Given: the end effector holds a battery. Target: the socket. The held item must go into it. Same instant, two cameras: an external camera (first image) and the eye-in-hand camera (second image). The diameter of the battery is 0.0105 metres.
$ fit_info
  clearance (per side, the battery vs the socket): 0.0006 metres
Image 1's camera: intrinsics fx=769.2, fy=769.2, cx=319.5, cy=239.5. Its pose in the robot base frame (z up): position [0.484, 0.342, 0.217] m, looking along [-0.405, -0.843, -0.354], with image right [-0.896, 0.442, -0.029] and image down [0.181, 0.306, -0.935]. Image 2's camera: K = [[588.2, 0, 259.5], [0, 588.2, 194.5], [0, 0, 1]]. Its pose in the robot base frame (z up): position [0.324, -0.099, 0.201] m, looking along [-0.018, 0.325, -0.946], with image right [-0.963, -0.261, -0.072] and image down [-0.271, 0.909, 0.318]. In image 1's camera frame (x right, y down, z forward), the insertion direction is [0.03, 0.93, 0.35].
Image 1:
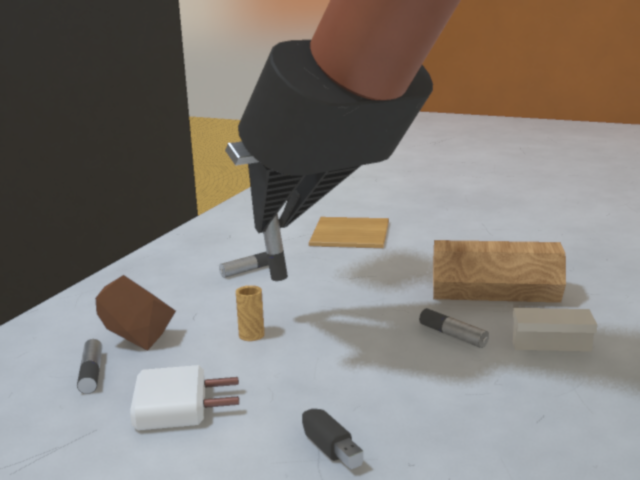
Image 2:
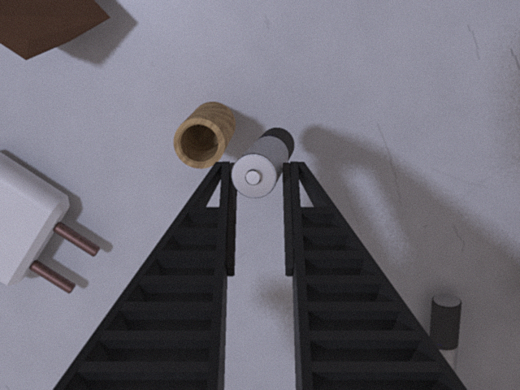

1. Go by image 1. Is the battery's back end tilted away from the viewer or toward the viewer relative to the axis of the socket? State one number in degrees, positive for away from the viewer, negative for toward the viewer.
0.8

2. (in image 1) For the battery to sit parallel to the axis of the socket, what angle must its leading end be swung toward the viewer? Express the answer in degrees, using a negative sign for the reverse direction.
-0.8

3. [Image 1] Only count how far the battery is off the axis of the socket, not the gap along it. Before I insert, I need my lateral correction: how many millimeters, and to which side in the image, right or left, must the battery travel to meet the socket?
19 mm, left

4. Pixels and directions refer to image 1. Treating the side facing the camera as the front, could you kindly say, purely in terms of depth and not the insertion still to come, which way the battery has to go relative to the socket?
Toward the front

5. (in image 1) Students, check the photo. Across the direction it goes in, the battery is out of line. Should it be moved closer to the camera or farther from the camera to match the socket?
Closer
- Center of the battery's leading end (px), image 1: x=279, y=278
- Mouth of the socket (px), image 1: x=248, y=290
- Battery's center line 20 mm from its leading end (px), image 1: x=274, y=247
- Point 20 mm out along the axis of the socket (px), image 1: x=246, y=259
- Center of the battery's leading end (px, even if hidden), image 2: x=277, y=144
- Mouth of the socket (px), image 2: x=199, y=143
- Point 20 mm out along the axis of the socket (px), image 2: x=186, y=161
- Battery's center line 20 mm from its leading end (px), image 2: x=268, y=157
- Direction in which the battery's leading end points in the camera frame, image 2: [0.15, -0.24, 0.96]
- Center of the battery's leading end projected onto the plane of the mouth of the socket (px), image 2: x=277, y=144
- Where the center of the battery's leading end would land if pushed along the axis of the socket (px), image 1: x=279, y=279
